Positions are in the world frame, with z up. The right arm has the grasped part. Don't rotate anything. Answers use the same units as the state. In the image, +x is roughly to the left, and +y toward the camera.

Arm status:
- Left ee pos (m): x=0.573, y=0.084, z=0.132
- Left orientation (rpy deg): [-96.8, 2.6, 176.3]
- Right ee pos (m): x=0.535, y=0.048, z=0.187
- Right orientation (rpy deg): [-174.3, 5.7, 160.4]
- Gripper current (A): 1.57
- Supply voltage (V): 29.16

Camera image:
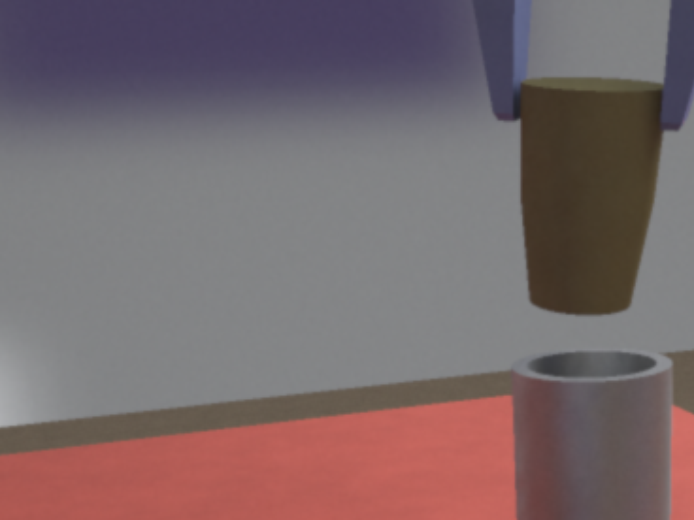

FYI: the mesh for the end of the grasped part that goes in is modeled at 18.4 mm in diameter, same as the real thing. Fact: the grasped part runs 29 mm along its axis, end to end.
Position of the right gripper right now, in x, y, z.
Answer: x=0.535, y=0.048, z=0.187

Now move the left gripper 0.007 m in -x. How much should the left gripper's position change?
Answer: x=-0.007, y=0.000, z=0.000
